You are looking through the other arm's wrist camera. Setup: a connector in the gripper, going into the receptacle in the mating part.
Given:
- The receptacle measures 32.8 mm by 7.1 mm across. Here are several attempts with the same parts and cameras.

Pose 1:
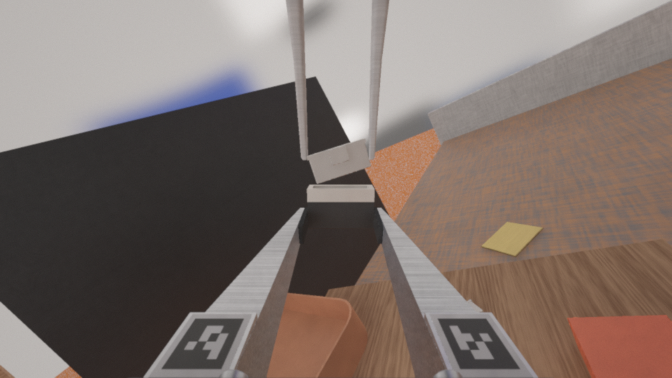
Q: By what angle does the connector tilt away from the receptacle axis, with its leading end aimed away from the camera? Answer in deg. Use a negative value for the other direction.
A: 0
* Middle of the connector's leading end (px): x=343, y=174
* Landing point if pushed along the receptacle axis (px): x=343, y=187

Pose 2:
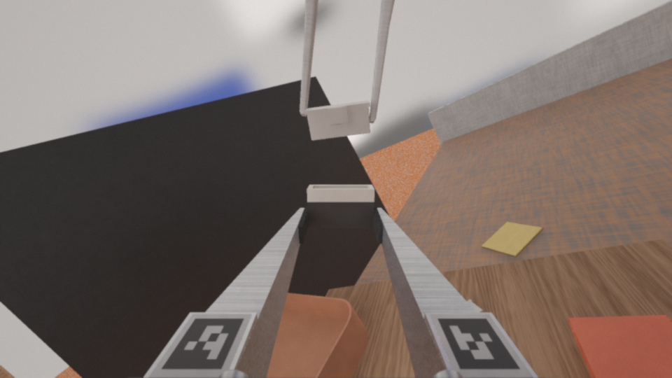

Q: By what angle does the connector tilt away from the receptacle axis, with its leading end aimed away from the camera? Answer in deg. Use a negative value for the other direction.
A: 15
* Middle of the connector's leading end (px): x=340, y=135
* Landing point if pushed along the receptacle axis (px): x=340, y=186

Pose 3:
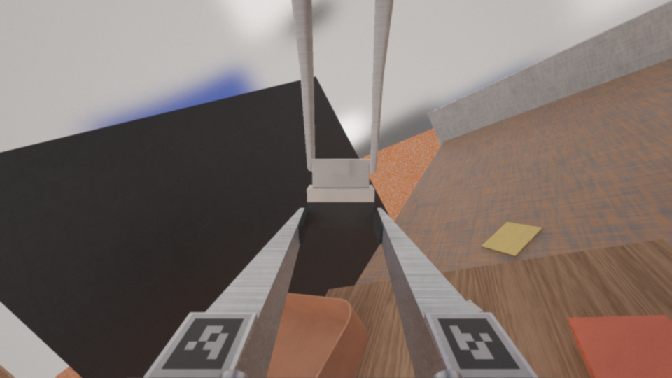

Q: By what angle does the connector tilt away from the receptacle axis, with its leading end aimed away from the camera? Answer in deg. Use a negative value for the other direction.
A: 0
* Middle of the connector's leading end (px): x=340, y=186
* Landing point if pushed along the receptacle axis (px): x=340, y=186

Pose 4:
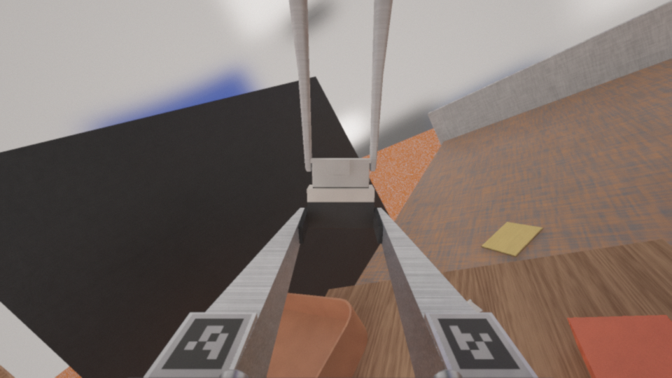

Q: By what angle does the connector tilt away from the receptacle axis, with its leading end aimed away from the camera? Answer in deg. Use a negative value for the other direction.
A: 0
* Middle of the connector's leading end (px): x=340, y=186
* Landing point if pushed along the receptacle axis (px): x=340, y=186

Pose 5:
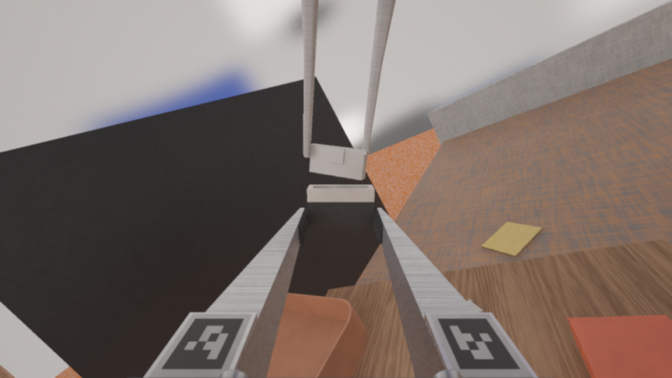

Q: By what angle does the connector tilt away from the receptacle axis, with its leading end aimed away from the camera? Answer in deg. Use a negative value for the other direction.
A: 2
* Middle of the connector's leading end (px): x=336, y=175
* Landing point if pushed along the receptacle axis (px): x=336, y=187

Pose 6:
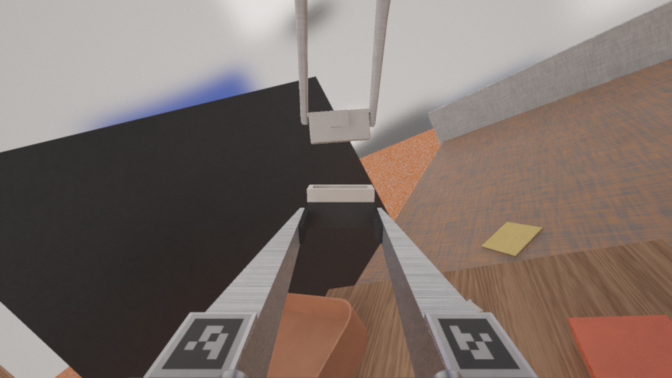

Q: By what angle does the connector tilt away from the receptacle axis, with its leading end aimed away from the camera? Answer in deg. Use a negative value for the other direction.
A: -8
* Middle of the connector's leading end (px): x=340, y=141
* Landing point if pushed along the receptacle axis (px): x=340, y=187

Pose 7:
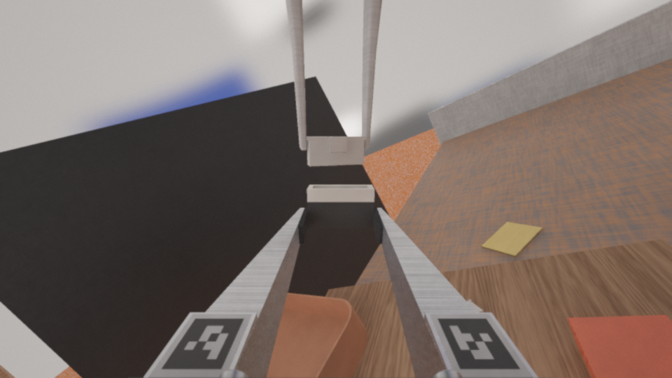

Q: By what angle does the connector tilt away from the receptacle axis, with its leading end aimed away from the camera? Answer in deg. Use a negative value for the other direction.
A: 0
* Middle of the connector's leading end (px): x=336, y=164
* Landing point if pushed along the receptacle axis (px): x=336, y=186

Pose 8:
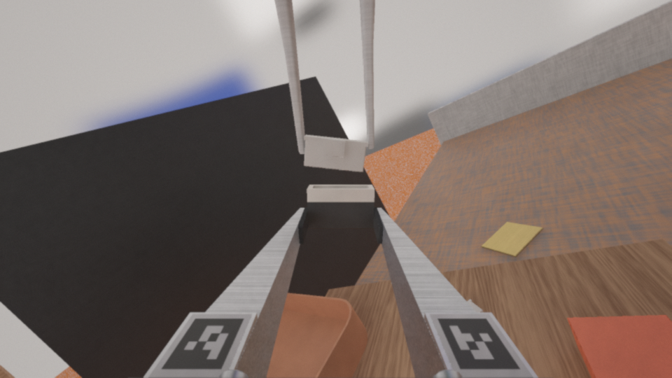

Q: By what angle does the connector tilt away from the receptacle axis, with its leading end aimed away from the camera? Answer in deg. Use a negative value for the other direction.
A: 6
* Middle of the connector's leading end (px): x=333, y=167
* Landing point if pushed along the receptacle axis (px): x=333, y=188
